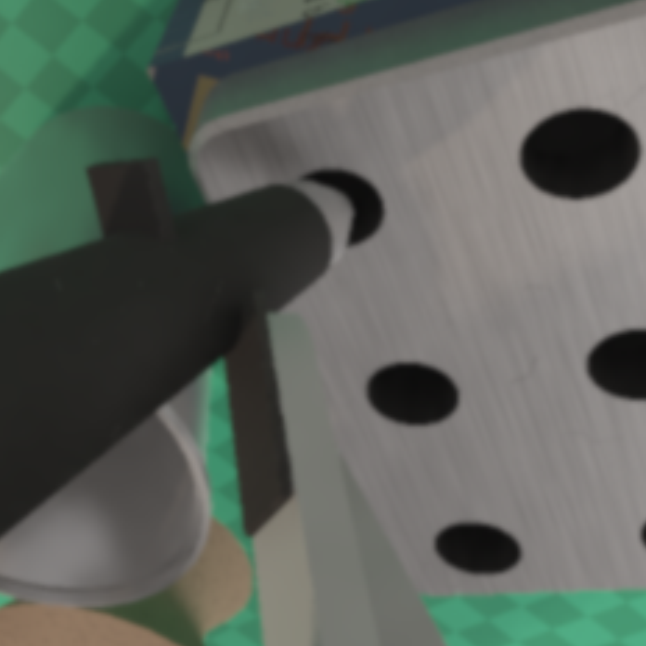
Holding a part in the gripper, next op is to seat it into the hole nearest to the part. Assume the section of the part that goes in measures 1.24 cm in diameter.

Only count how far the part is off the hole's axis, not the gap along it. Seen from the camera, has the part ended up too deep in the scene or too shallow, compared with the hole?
Too shallow

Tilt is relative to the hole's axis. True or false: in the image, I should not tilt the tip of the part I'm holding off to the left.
False

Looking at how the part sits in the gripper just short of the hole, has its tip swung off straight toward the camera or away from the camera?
Its tip has swung 11.1° away from the camera.

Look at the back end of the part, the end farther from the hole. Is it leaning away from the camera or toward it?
Toward it

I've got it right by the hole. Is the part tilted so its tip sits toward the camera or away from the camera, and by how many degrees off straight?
Tip away from the camera, 11.1°
